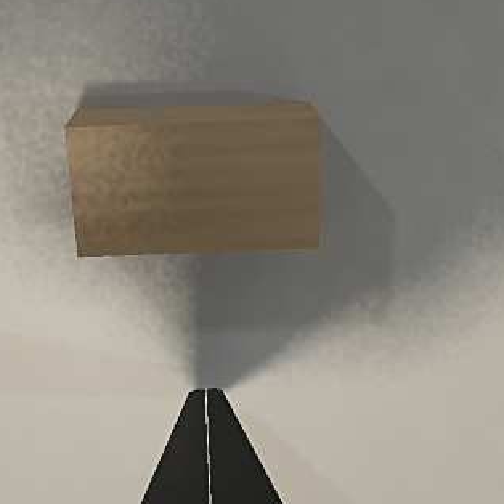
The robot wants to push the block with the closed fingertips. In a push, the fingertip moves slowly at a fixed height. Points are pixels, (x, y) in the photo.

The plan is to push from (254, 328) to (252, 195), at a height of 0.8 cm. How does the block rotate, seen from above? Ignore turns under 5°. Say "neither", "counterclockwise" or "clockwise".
counterclockwise
